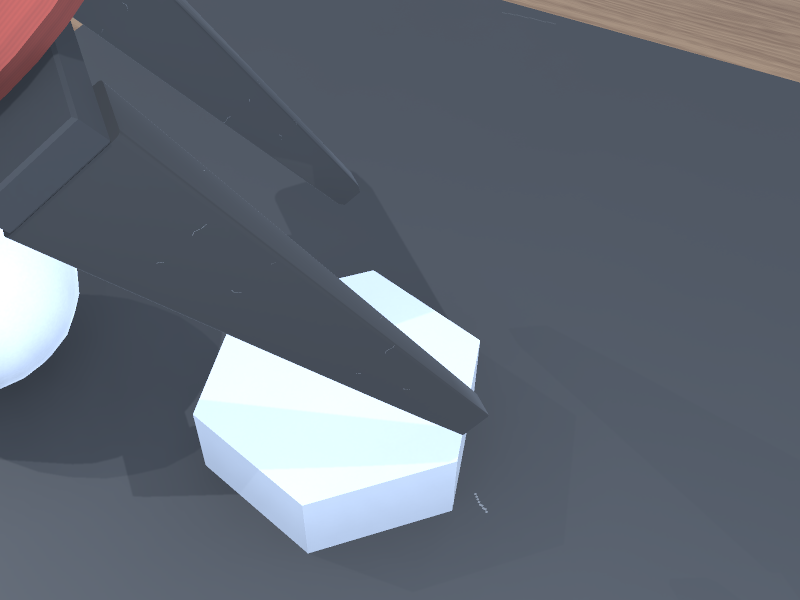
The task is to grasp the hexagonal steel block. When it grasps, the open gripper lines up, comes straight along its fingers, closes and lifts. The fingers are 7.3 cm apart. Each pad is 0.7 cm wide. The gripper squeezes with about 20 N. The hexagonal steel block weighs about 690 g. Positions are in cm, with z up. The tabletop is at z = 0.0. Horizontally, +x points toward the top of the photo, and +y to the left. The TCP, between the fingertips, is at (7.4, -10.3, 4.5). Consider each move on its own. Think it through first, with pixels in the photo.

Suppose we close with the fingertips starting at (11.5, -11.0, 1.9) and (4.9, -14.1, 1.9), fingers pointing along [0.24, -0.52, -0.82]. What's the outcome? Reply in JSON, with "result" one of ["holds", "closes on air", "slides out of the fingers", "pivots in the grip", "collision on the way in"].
Open fingertips: (425, 249) and (555, 439)
Their height above the table: 1.9 cm
Way in: clear.
The fingers overlap it by 0.8 cm from their tips.
They meet a corner or a slope.
That's too steep for friction to hold.
Answer: {"result": "slides out of the fingers"}

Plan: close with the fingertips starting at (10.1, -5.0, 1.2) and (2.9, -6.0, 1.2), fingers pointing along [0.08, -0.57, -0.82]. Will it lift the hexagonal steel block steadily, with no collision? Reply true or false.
Open fingertips: (220, 298) and (225, 522)
Their height above the table: 1.2 cm
Way in: clear.
The fingers overlap it by 1.3 cm from their tips.
They meet a corner or a slope.
That's too steep for friction to hold.
Answer: false
